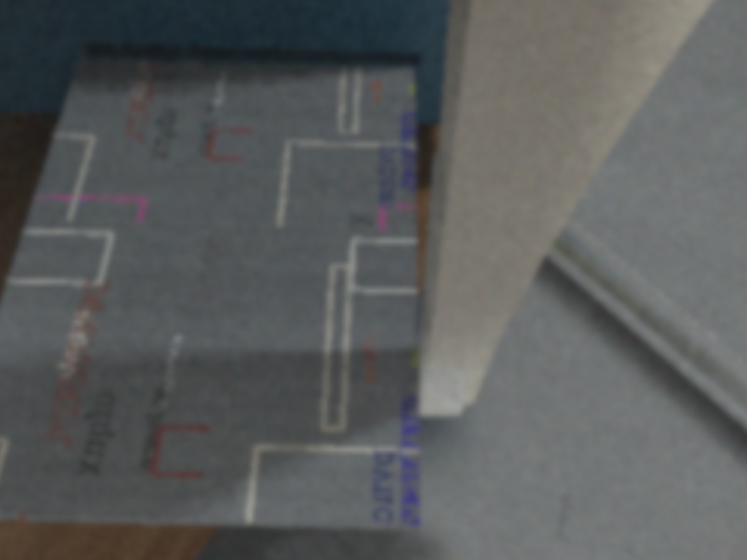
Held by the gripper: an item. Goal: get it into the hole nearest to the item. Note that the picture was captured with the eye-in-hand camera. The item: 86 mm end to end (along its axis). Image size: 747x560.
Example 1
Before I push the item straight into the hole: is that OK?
Yes. It's lined up and straight, so push it straight in.
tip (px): (247, 66)
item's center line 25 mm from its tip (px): (231, 166)
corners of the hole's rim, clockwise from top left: (81, 43), (421, 52), (420, 65), (84, 56)
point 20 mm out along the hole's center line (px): (240, 131)
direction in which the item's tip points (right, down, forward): [0.02, -0.78, 0.63]
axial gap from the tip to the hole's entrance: 3.3 mm
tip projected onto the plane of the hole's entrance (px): (249, 54)
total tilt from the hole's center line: 0°
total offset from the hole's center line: 0.5 mm
